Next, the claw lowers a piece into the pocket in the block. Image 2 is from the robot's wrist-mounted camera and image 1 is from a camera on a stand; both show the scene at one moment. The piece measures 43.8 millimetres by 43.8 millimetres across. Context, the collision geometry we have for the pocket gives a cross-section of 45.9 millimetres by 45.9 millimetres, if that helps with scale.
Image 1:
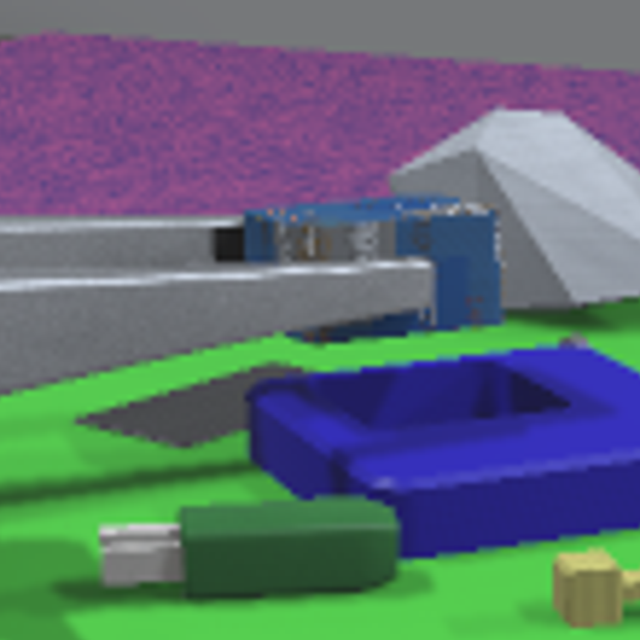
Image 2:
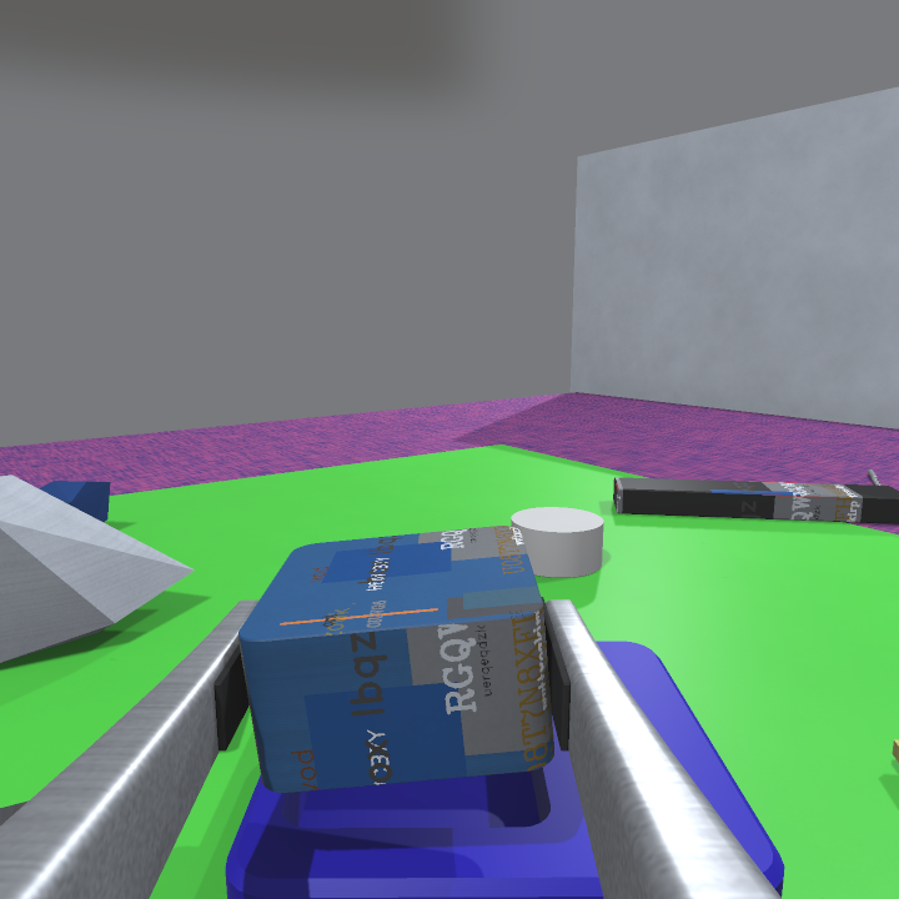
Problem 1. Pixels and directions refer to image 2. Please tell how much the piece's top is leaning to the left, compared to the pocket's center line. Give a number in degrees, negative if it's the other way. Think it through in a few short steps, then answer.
Lower end at [414, 703]
20 mm back along its center line: [401, 594]
If it were straight, that would be at [413, 594]
The difference has a component of 11.8 px to the left
At about 6.0 px/mm, that's 11.8 / 6.0 = 2.0 mm
Its top leans asin(2.0 / 20) = 6° that way, so its lower end points to the right
Answer: +6
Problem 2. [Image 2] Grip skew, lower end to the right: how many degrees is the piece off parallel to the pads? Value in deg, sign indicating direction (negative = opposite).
+6
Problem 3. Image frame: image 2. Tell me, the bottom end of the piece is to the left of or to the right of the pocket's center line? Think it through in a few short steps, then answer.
Lower end at [414, 703], pocket at [420, 746]
Gap along the axis ≈ 16.8 mm
Pushed straight in, it lands at [415, 791]
Its miss has a component of 5.6 px to the left
Scale that way ≈ 5.4 px/mm
Offset = 5.6 / 5.4 = 1.0 mm
Answer: Left
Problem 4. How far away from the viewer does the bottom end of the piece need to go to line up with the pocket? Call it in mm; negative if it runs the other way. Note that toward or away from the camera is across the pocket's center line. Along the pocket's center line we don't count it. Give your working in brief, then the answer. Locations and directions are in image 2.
Image 2: lower end at [414, 703], pocket at [420, 746]
Image 1: lower end at [375, 323], pocket at [436, 393]
Let g be the gap along the axis, d the offset away from image 2's camera, and s the offset to the right in image 2
s ≈ -1.0 mm
In image 2 it looks 6.9 mm out along the axis: 0.84 g + 0.54 d = 6.9
In image 1 it looks -12.7 mm across the axis (right is positive): 0.91 d + 0.41 s = -12.7
Solving: g = 16.9 mm, d = -13.5 mm
Answer: +13.5
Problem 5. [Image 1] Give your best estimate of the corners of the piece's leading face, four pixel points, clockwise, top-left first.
[244, 321], [433, 301], [511, 324], [311, 346]
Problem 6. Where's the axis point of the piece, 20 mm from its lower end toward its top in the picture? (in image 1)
[370, 227]
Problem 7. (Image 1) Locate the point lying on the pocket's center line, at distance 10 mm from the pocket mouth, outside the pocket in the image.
[436, 348]
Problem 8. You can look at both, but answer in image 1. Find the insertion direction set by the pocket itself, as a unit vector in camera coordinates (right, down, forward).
[0.02, 0.94, 0.34]
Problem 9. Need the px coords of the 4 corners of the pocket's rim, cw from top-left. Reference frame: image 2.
[321, 688], [526, 687], [555, 827], [275, 828]
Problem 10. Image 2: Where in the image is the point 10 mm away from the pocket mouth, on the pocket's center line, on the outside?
[419, 699]
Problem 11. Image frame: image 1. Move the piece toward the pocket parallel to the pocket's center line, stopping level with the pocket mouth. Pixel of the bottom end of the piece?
[377, 400]
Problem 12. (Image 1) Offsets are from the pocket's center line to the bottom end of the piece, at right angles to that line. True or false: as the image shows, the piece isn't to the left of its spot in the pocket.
False
